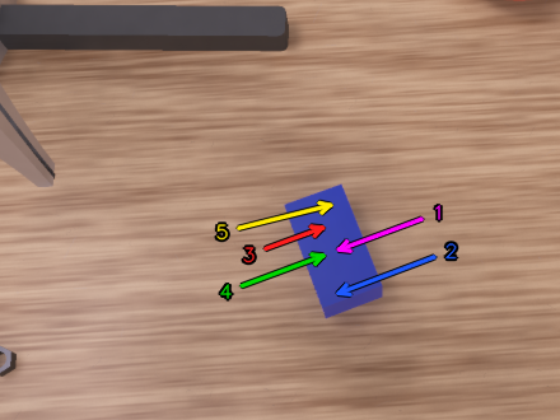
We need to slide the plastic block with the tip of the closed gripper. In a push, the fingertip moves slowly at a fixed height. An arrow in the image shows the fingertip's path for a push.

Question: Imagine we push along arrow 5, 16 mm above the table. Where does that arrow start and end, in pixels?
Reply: From (238, 228) to (330, 205)

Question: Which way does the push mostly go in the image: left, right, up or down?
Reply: right

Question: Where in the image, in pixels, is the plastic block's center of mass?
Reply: (333, 251)

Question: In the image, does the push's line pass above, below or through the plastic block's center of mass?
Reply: Above it

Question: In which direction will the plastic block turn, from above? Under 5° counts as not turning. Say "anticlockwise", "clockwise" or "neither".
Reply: clockwise
